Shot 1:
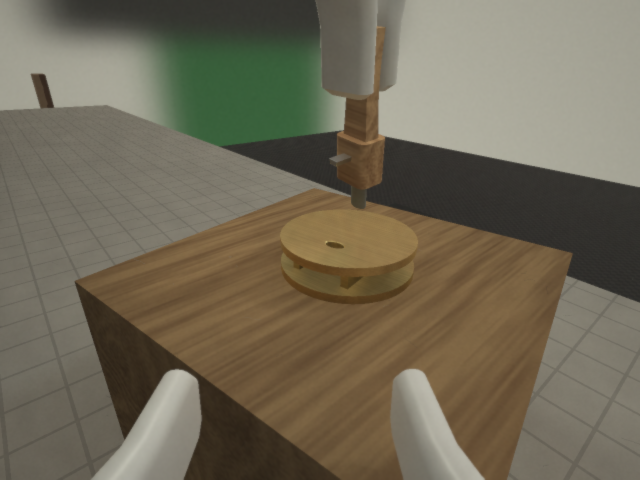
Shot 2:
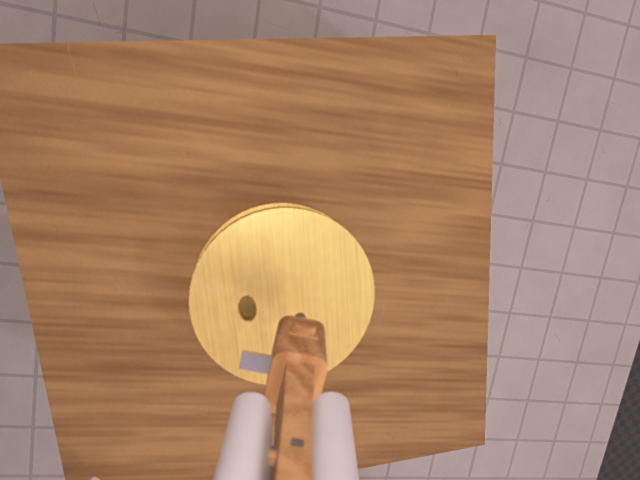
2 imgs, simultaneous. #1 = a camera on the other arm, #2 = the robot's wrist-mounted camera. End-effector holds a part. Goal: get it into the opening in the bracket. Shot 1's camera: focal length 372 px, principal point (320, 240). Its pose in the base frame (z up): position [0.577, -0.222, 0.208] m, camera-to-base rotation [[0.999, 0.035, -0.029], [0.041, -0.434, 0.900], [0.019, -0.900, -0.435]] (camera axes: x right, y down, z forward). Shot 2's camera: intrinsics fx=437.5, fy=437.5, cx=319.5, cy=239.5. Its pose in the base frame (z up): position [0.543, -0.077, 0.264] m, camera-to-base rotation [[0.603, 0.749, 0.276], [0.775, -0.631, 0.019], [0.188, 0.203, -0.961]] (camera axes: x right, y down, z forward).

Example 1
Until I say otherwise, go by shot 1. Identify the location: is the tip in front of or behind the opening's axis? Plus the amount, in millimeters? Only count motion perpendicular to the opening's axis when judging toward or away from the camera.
behind, 10.0 mm
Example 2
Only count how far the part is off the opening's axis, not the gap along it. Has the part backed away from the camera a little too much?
Yes
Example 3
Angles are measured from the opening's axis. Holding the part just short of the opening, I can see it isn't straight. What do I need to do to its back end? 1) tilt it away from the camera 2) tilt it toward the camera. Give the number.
1
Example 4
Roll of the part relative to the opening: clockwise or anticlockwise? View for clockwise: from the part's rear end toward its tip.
clockwise
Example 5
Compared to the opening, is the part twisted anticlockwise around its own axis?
no
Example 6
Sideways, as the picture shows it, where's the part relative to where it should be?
Too far right
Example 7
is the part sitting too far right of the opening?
yes
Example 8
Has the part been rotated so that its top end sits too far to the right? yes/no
no
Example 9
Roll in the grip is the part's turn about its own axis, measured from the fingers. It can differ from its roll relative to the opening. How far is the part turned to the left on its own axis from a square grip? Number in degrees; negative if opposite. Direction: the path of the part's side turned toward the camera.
12
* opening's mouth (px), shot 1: (334, 244)
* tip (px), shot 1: (358, 205)
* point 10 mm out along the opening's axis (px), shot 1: (335, 218)
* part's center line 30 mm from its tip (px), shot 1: (361, 124)
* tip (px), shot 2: (298, 323)
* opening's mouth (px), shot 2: (247, 308)
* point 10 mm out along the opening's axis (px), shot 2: (248, 322)
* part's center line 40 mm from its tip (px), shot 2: (292, 435)
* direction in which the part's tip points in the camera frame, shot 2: [-0.02, -0.28, 0.96]
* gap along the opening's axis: 11.7 mm
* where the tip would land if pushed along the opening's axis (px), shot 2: (292, 307)
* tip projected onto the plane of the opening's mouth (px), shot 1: (356, 234)
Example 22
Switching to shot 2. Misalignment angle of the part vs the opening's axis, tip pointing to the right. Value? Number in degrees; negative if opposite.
10
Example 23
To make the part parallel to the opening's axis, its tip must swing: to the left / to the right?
left
